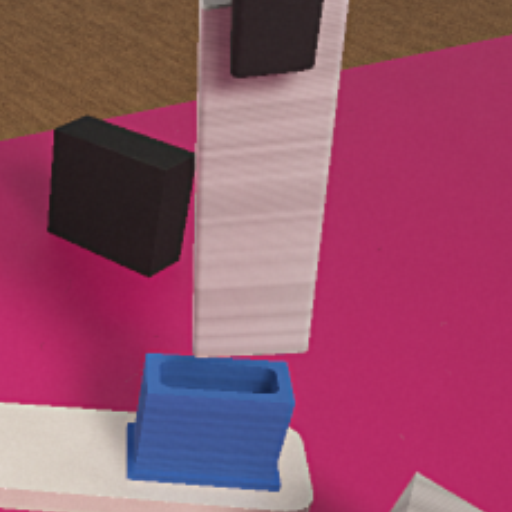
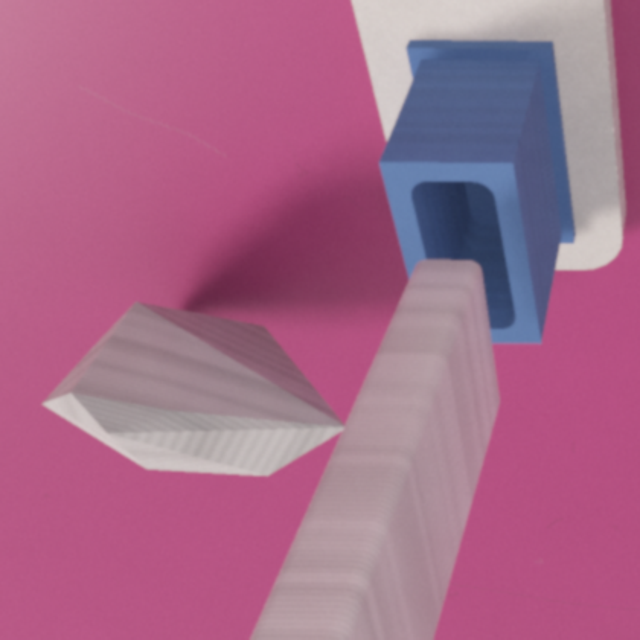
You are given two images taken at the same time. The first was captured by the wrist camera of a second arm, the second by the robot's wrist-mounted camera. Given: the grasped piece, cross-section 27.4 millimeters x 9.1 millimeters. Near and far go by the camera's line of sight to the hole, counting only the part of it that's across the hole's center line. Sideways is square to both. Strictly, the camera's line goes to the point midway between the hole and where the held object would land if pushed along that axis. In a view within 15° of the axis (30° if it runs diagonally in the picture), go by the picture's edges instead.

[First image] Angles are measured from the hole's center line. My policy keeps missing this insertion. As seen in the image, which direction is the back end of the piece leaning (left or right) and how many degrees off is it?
Left, 8 degrees
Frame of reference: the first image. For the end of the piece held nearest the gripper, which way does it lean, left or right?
left
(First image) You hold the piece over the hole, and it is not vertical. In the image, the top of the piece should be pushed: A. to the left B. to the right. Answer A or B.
B
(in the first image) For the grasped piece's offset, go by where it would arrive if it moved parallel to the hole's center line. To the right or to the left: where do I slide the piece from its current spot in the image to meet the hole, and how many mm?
To the left, 5.5 mm
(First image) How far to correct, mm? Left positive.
5.5 mm
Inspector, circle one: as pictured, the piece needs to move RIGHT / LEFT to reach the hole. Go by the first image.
Left
